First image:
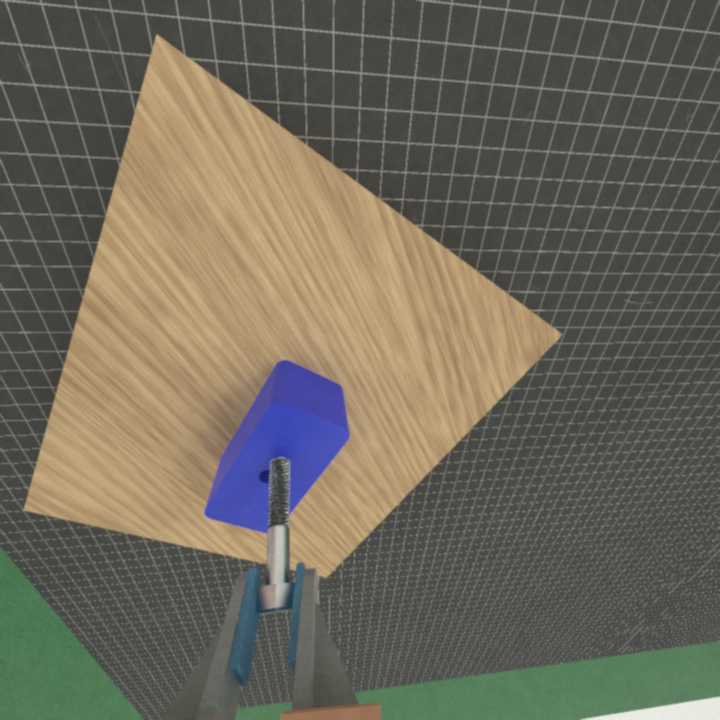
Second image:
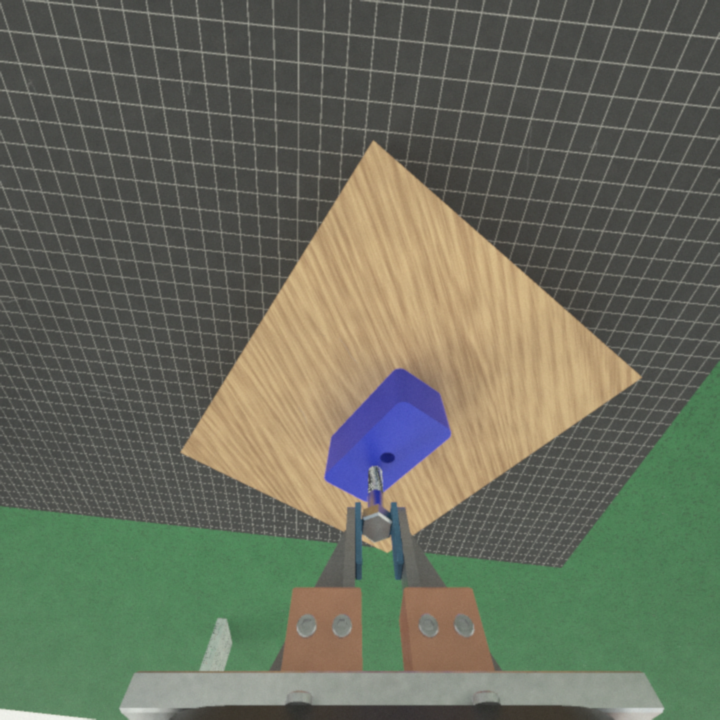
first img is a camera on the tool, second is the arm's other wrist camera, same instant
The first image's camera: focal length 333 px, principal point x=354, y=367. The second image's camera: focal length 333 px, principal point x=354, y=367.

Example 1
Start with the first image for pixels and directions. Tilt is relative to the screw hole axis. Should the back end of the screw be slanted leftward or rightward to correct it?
It should be slanted leftward.

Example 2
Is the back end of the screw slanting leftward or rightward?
It slants rightward.

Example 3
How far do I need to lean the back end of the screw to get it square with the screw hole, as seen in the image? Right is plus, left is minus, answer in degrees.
-5°

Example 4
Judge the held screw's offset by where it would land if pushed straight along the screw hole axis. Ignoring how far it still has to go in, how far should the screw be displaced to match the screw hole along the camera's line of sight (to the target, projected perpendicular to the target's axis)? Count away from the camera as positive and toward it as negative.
+8.5 mm

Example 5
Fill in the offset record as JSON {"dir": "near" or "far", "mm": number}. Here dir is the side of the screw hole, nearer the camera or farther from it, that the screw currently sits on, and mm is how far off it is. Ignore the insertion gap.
{"dir": "near", "mm": 8.5}

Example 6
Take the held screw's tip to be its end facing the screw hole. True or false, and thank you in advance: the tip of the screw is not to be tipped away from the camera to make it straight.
False

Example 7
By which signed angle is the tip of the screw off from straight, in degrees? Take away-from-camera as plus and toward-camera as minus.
-21°

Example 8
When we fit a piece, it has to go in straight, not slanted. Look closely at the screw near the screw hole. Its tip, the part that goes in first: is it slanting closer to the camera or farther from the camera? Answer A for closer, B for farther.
A

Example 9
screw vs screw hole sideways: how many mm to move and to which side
2.9 mm, left

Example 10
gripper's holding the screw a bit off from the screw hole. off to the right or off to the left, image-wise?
to the right
